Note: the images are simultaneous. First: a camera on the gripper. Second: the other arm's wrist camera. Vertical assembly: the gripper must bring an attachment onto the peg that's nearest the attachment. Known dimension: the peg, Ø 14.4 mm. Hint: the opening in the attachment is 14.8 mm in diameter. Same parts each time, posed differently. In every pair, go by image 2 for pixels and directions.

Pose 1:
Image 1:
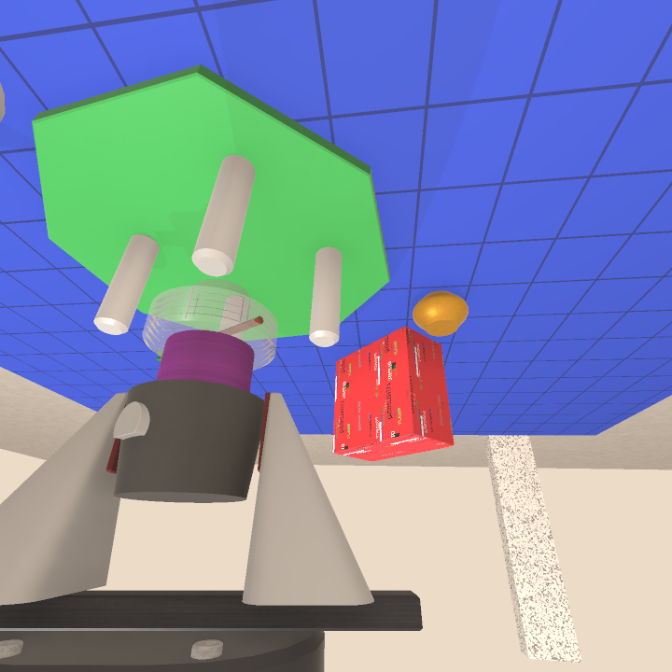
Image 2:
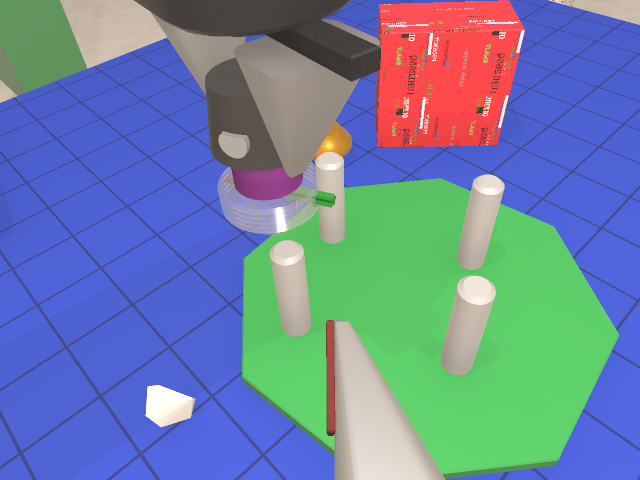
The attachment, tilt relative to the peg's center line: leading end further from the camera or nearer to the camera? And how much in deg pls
2° nearer

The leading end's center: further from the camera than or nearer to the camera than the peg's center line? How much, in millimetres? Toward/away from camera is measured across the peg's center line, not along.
5.4 mm further

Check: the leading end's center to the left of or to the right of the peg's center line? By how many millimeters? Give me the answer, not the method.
2.9 mm left

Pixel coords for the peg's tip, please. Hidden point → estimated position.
(286, 249)

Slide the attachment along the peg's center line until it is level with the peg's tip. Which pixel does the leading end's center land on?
(278, 241)

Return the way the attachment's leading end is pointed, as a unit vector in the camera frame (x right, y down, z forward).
[0.05, 0.72, 0.69]

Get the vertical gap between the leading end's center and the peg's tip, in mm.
12.7

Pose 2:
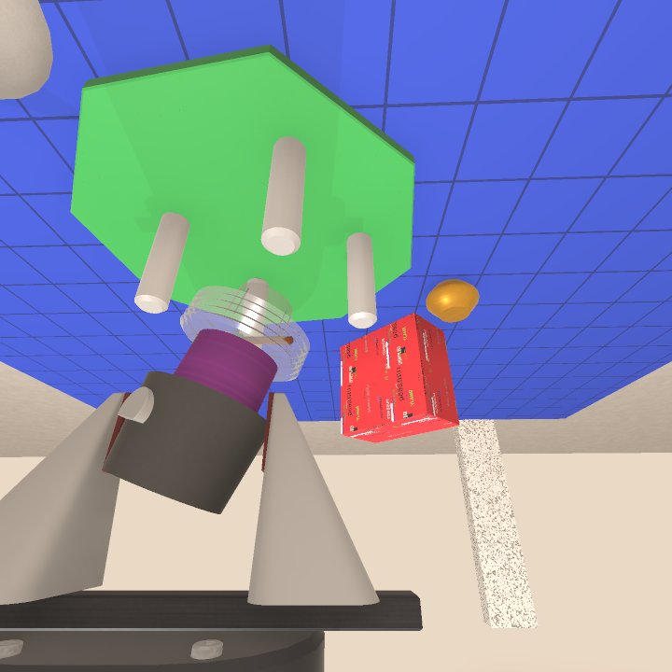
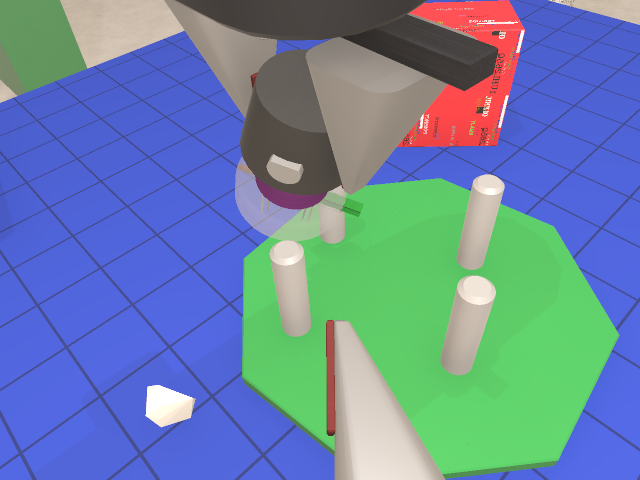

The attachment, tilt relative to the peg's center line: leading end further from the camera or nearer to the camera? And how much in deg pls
16° further

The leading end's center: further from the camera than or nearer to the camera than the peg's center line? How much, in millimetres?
2.1 mm nearer

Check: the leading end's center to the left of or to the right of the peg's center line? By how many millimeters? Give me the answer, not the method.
2.1 mm right

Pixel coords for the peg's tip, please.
(286, 249)

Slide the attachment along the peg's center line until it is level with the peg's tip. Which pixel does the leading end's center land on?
(291, 252)

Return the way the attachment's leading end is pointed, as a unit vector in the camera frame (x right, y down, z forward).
[-0.17, 0.48, 0.86]

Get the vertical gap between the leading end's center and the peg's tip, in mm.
24.1

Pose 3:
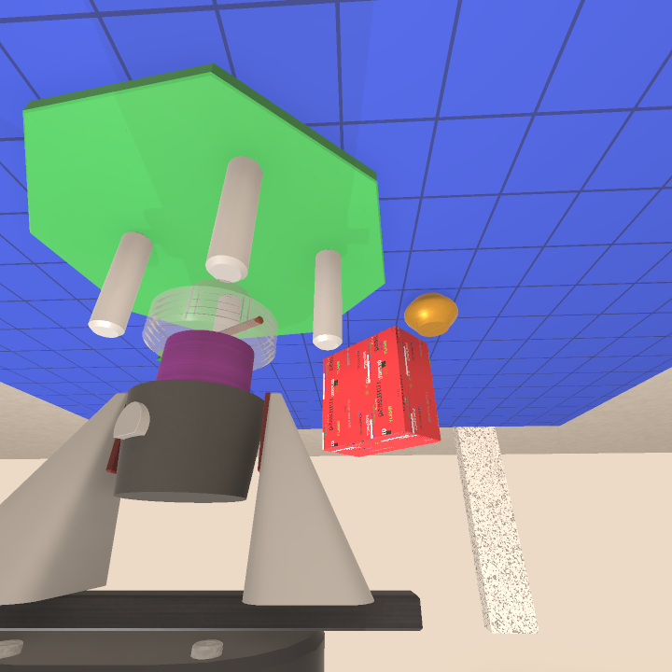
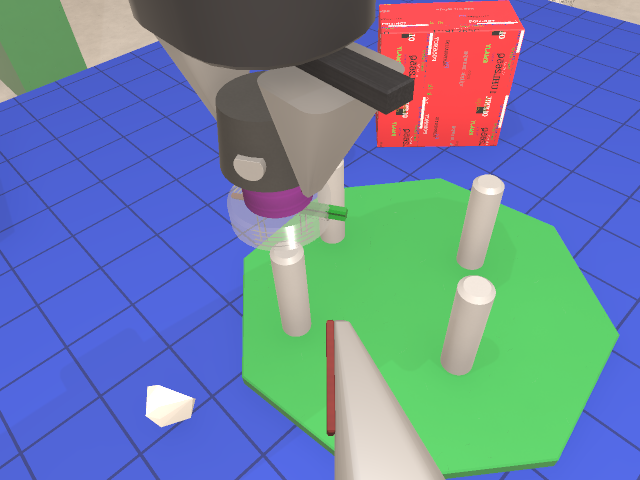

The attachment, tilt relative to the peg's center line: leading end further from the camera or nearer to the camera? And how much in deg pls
0°

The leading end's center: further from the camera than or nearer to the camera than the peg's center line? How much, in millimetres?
0.0 mm

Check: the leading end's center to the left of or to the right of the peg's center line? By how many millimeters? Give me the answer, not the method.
0.0 mm

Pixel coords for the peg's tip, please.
(286, 249)

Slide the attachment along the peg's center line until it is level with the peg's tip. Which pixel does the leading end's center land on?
(286, 249)

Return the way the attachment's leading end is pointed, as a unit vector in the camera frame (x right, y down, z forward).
[0.05, 0.69, 0.72]

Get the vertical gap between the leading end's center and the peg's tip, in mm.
9.6

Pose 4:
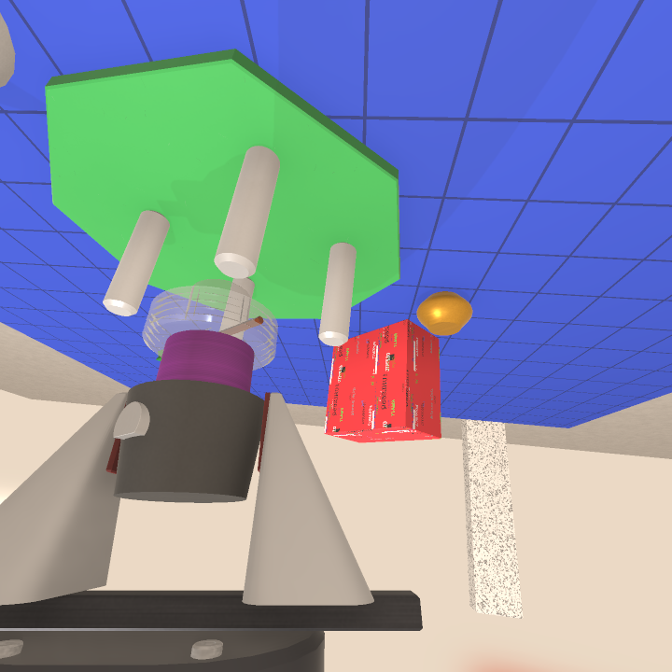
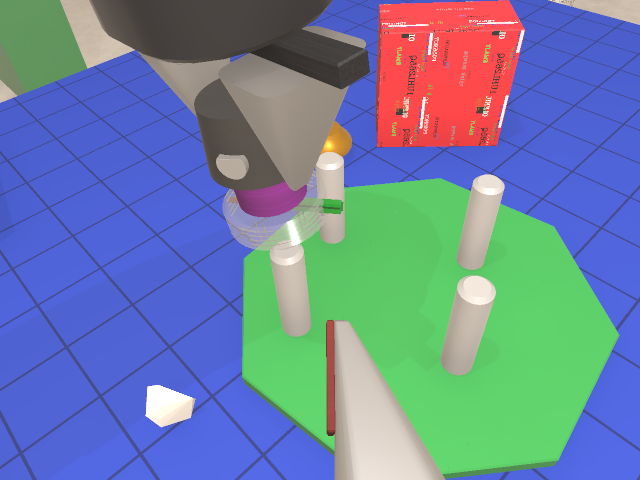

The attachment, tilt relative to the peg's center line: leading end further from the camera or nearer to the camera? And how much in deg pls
3° nearer

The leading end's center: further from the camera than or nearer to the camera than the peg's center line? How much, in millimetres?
1.6 mm nearer

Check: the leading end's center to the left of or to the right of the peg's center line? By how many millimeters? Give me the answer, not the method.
0.3 mm right

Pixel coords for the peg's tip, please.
(286, 249)

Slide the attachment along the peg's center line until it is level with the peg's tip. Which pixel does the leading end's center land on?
(287, 251)

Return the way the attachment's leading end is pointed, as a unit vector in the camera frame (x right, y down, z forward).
[0.17, 0.70, 0.69]

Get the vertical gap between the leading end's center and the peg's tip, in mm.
11.1

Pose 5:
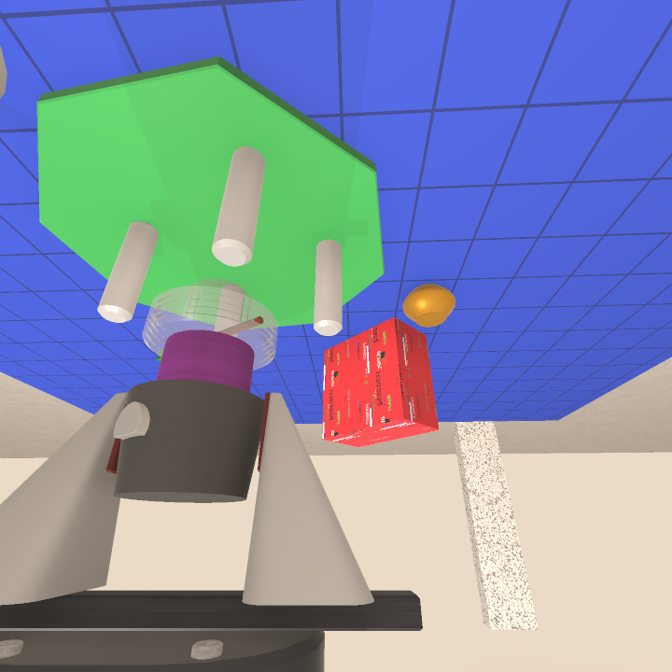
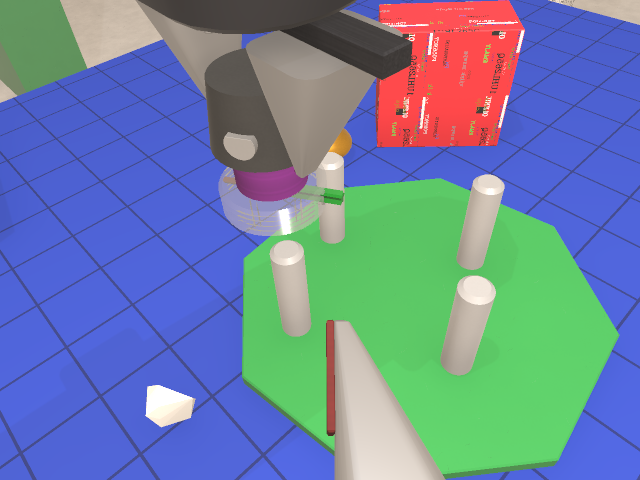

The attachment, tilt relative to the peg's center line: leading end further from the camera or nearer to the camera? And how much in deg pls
0°

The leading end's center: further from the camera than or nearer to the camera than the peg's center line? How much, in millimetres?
1.0 mm nearer

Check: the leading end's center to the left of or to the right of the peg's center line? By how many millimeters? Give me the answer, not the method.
1.5 mm left

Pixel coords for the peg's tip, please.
(286, 249)

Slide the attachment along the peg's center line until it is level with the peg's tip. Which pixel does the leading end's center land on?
(283, 251)

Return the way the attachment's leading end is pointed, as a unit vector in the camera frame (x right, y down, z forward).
[0.05, 0.69, 0.72]

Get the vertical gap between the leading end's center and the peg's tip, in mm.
18.7

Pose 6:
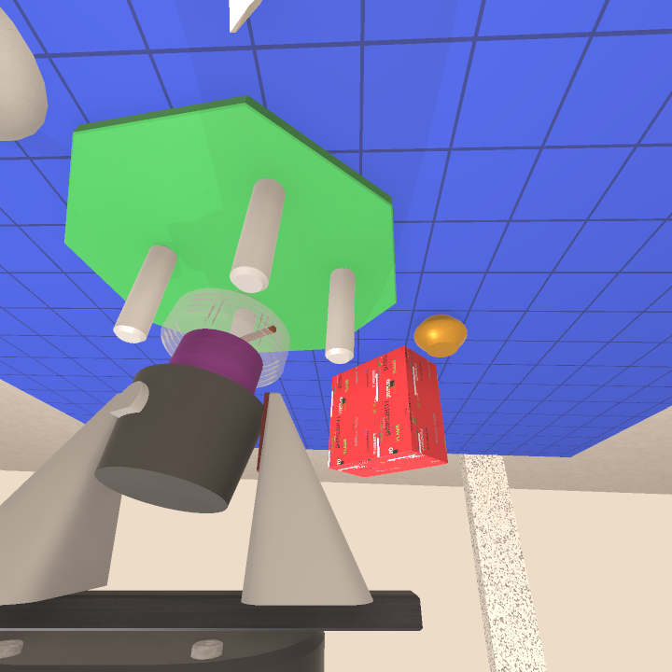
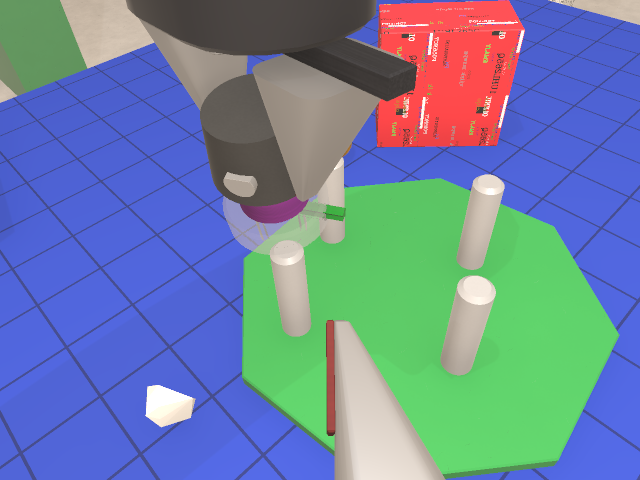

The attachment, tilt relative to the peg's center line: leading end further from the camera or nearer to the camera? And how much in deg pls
9° further

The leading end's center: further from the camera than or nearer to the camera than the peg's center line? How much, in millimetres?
0.0 mm

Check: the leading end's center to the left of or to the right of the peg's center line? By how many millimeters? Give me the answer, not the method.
0.0 mm

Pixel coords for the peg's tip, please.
(286, 249)

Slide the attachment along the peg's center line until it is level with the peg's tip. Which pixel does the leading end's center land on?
(286, 249)

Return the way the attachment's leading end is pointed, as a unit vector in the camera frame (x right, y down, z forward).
[0.10, 0.57, 0.82]

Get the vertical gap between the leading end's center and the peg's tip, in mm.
12.5
